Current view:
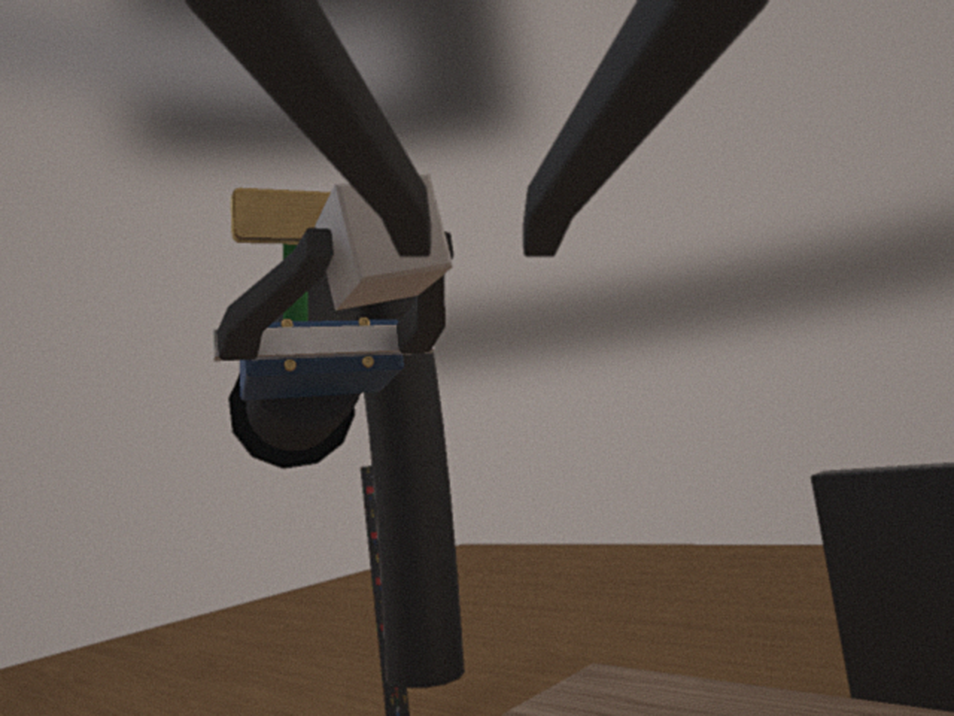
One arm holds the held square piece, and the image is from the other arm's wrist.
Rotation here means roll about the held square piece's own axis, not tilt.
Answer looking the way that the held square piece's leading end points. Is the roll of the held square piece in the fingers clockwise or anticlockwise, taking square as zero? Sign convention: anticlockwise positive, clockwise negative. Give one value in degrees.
-10
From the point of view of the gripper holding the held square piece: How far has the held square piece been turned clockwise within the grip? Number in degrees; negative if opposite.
10
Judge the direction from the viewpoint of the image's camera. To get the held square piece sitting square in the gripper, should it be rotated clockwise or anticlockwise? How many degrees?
Clockwise, 10°
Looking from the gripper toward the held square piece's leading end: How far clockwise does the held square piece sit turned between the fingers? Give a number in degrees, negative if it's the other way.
10
